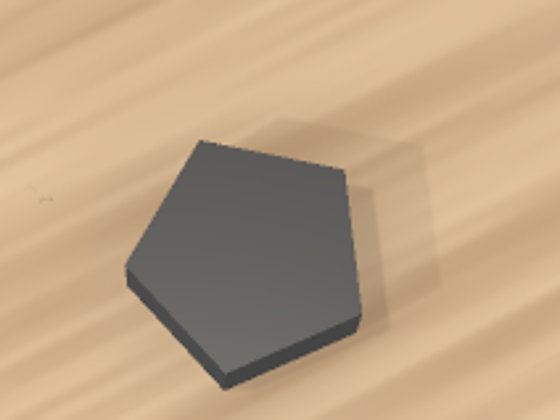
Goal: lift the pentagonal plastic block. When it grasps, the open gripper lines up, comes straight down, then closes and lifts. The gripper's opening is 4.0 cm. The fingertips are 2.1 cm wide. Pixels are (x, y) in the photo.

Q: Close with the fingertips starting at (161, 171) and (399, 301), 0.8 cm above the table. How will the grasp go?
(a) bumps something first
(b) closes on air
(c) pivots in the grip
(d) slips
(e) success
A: e
